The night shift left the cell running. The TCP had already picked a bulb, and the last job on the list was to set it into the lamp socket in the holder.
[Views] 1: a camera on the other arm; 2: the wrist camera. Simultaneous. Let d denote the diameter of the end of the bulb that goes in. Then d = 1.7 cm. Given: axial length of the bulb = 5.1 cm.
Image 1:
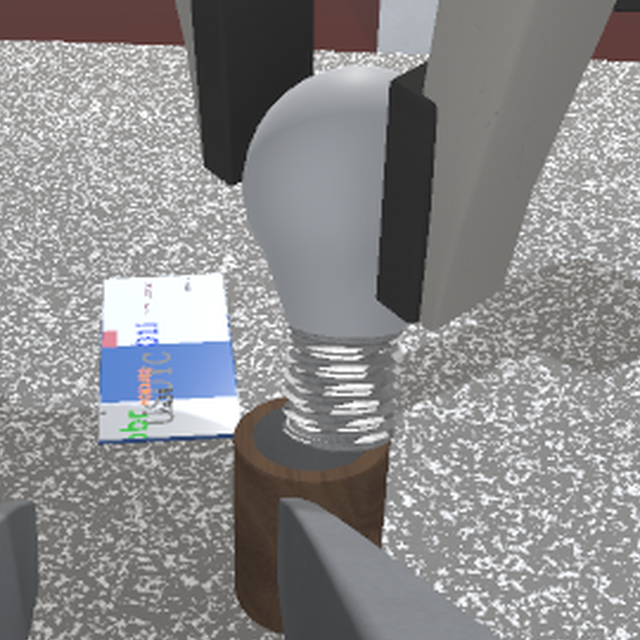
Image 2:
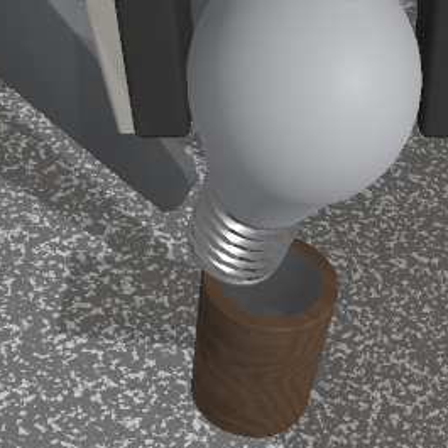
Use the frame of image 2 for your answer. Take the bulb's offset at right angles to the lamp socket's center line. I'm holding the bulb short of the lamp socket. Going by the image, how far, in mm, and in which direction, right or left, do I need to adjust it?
7 mm, right
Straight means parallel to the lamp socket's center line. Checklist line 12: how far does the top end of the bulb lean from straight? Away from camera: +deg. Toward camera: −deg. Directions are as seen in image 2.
-9.9°
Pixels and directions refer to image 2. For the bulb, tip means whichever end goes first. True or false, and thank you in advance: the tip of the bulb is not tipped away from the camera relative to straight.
False
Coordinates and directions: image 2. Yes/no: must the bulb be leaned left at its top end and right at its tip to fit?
yes
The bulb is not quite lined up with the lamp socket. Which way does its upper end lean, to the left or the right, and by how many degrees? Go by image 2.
To the right, 10.6°
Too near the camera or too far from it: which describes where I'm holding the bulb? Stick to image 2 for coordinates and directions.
Too far from it.
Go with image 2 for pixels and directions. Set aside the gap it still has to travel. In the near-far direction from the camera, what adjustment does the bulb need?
Move it nearer the camera.
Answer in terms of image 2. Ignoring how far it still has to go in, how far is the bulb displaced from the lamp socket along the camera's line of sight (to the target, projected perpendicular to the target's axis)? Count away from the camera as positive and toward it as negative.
+1 mm
